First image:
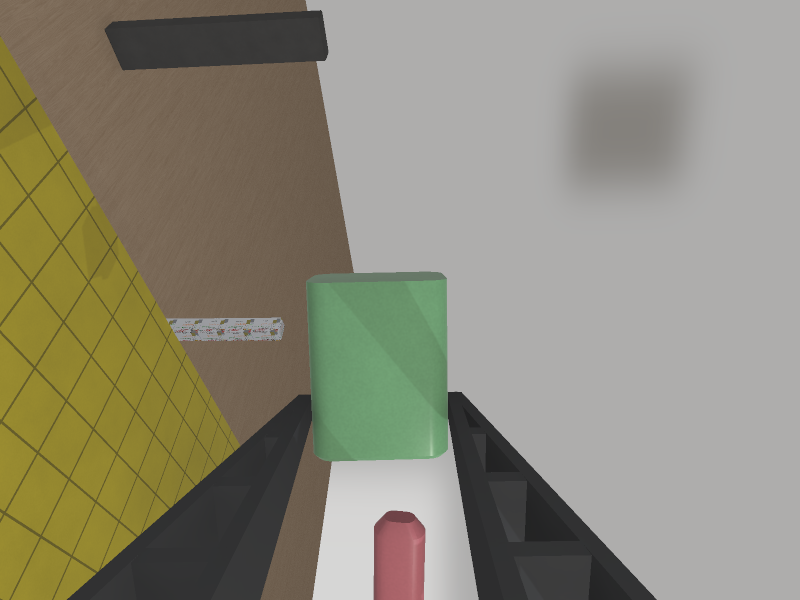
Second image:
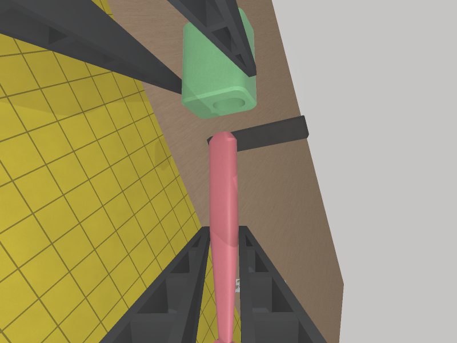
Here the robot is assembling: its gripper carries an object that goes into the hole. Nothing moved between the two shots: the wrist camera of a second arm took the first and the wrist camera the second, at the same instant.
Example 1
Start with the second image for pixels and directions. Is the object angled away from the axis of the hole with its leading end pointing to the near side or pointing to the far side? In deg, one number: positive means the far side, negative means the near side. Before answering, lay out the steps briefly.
If it were straight, the object would be seen about 68° from end-on
It's seen about 73° from end-on
Its rear end leans 73 - 68 = 5° to the far side, so its leading end points to the near side
Answer: -5
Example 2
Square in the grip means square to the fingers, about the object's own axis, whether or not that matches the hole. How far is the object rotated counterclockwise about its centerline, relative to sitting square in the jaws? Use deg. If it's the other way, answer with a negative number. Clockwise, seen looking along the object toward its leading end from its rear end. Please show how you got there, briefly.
Across its leading end, its midline runs from [215, 135] to [230, 132]
Square in the fingers, that would run from [213, 133] to [231, 133]
So it's rolled about 31° counterclockwise
Answer: 31
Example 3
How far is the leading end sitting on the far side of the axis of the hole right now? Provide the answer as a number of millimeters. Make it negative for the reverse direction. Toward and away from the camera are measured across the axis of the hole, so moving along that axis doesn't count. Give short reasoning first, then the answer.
The second image: leading end at [222, 133], hole at [228, 104]
The first image: leading end at [399, 516], hole at [399, 441]
Let g be the gap along the axis, d the offset away from the second image's camera, and s the offset to the right in the second image
s ≈ -3.5 mm
In the second image it looks 14.7 mm out along the axis: 0.89 g + 0.46 d + 0.01 s = 14.7
In the first image it looks 21.3 mm out along the axis: 0.92 g - 0.35 d - 0.16 s = 21.3
Solving: g = 20.0 mm, d = -6.7 mm
Answer: -6.7
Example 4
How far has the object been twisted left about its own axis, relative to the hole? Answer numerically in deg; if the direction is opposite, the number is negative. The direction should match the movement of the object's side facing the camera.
9
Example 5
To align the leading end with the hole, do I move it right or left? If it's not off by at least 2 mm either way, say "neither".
right
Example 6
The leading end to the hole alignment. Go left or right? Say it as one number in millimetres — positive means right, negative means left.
3.5
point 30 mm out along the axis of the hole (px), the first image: [401, 533]
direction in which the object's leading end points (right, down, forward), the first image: [0.01, -0.98, -0.21]
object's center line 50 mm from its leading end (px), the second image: [224, 232]
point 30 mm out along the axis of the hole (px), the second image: [229, 155]
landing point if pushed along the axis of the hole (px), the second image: [222, 98]
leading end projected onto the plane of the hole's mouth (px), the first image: [398, 451]
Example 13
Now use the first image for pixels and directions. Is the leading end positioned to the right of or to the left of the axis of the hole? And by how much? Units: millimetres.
left, 0.5 mm
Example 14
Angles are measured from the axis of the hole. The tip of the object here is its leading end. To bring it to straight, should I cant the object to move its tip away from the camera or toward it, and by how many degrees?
Tip away from the camera, 4°
